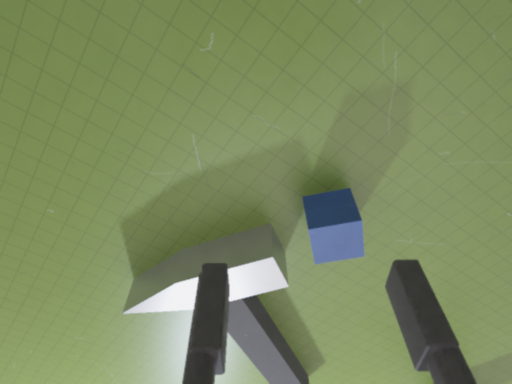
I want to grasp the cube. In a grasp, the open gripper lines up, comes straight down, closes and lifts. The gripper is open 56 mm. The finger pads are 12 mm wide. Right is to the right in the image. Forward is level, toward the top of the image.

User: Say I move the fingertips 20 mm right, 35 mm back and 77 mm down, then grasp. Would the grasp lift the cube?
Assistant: Yes

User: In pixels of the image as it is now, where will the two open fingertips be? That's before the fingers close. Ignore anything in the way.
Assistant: [272, 210] and [368, 208]

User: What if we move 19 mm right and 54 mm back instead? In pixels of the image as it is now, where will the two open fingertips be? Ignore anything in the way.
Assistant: [278, 354] and [403, 352]

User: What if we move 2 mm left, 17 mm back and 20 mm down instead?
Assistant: [229, 265] and [361, 262]

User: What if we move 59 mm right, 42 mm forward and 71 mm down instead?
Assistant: [366, 86] and [493, 83]

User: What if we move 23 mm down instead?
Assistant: [232, 230] and [370, 228]

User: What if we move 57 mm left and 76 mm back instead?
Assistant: [119, 378] and [234, 376]

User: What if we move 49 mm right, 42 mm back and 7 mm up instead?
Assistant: [352, 356] and [488, 354]
